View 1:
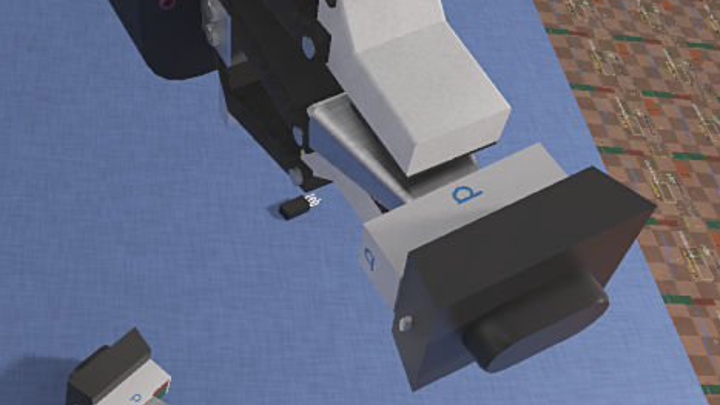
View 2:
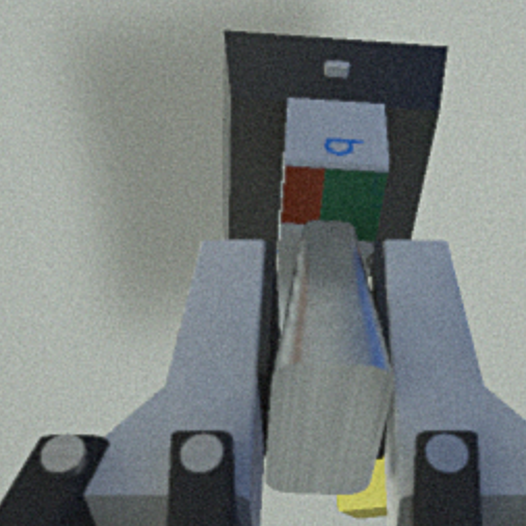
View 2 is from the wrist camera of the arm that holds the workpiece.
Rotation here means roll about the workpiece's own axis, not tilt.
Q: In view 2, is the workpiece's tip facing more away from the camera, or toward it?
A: Away
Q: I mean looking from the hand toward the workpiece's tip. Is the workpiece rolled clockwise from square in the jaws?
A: Yes
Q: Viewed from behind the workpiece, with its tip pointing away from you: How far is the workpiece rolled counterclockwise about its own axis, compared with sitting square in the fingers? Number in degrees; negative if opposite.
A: -5
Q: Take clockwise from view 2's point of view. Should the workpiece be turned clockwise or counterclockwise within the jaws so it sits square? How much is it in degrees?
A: 5° counterclockwise
